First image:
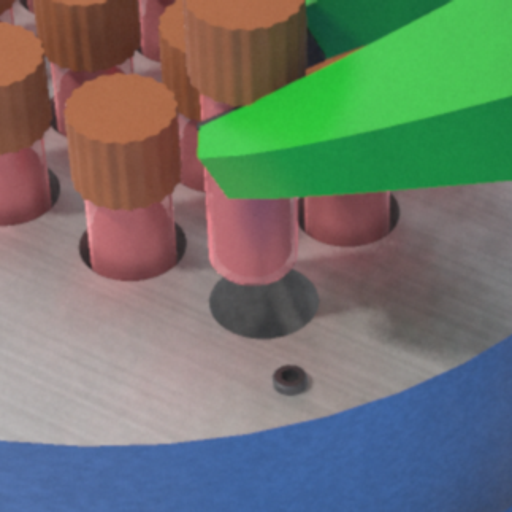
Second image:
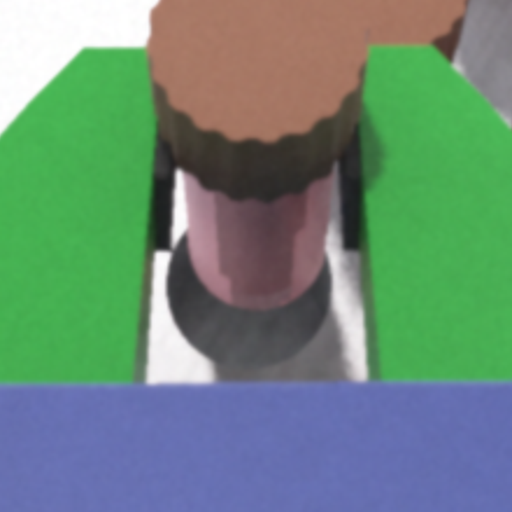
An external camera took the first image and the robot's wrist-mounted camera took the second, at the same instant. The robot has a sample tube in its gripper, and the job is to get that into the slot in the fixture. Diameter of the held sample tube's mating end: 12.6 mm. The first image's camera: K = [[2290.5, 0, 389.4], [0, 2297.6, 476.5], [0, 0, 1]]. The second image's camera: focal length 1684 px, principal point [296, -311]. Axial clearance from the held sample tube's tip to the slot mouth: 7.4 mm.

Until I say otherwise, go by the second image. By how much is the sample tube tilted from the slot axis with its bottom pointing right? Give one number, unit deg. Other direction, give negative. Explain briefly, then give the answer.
Bottom at [257, 242]
30 mm back along its center line: [257, 115]
If it were straight, that would be at [258, 115]
The difference has a component of 0.5 px left
At about 13.0 px/mm, that's 0.5 / 13.0 = 0.0 mm
Its back end leans asin(0.0 / 30) = 0° that way
Answer: 0
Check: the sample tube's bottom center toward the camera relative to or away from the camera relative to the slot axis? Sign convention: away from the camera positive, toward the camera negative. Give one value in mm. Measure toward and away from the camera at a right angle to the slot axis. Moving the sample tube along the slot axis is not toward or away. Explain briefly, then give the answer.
The second image: bottom at [257, 242], slot at [249, 281]
The first image: bottom at [253, 258], slot at [264, 301]
Let g be the gap along the axis, d the offset away from the second image's camera, and s the offset to the right in the second image
s ≈ 0.8 mm
In the second image it looks 3.3 mm out along the axis: 0.29 g + 0.96 d - 0.01 s = 3.3
In the first image it looks 6.0 mm out along the axis: 0.73 g + 0.02 d + 0.68 s = 6.0
Solving: g = 7.4 mm, d = 1.2 mm
Answer: 1.2
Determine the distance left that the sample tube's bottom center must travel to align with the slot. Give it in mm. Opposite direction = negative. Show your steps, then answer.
Bottom at [257, 242], slot at [249, 281]
Gap along the axis ≈ 7.4 mm
Pushed straight in, it lands at [257, 267]
Its miss has a component of 8.9 px right
Scale that way ≈ 10.57 px/mm
Offset = 8.9 / 10.57 = 0.8 mm
Answer: 0.8
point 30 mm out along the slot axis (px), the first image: [258, 135]
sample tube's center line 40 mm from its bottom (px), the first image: [245, 25]
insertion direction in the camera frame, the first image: [-0.02, 0.68, 0.73]
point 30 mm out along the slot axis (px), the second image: [247, 166]
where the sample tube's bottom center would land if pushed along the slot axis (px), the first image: [255, 297]
